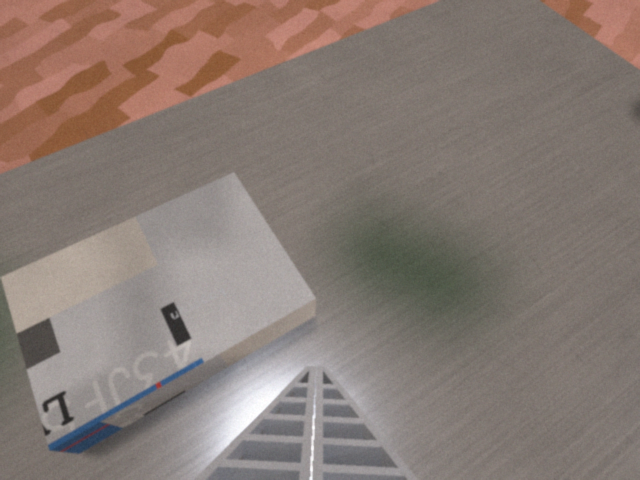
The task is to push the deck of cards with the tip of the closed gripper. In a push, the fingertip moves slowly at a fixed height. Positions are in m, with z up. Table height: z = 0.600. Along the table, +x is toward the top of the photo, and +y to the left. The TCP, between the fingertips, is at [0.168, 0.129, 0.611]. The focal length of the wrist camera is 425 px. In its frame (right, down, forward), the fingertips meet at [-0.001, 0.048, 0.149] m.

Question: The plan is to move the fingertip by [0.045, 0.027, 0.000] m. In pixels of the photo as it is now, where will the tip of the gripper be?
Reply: [247, 260]

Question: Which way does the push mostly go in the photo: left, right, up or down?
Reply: up

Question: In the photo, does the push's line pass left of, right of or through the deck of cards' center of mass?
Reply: Right of it

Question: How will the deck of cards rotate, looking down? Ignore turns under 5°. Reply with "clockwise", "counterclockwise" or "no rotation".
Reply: counterclockwise
